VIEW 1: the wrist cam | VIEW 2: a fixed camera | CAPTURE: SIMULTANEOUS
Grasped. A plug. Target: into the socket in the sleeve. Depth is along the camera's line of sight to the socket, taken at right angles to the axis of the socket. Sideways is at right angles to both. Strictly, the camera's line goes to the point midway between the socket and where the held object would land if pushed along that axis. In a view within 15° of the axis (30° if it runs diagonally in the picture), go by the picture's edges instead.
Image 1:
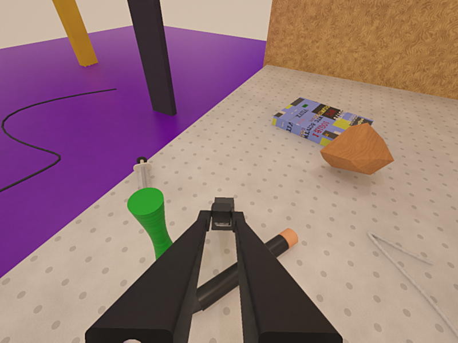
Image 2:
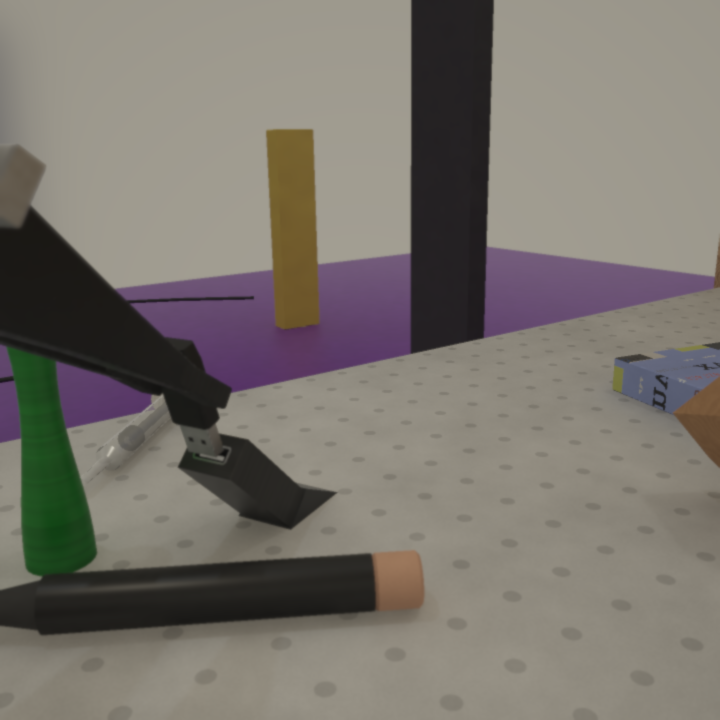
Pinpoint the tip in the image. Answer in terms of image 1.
(221, 222)
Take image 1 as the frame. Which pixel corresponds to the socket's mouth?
(223, 222)
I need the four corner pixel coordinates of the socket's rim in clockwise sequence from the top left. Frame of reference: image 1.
(216, 219), (230, 220), (230, 225), (216, 225)
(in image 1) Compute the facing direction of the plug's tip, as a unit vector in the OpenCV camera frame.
[-0.02, 0.51, 0.86]
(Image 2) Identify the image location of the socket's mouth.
(211, 452)
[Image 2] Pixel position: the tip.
(206, 450)
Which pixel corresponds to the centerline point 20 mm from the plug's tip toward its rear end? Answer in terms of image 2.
(189, 400)
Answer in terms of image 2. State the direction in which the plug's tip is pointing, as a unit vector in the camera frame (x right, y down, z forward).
[0.16, 0.86, 0.49]
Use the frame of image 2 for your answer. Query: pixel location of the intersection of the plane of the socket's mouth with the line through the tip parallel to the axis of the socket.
(208, 452)
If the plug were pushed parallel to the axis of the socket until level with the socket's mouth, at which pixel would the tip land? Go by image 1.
(221, 222)
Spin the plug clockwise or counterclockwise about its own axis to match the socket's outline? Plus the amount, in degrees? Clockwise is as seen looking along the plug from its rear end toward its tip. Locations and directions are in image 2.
Counterclockwise, 1 degree
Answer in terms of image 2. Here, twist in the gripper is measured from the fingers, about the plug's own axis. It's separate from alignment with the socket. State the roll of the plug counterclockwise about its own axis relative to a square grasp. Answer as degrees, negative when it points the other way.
-1
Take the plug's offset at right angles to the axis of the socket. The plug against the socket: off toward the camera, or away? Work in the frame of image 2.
away
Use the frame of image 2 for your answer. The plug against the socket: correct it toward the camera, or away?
toward the camera
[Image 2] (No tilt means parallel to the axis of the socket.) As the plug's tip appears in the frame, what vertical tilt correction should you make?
Tip tilted up
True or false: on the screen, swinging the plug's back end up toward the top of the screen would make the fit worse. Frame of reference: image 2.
True
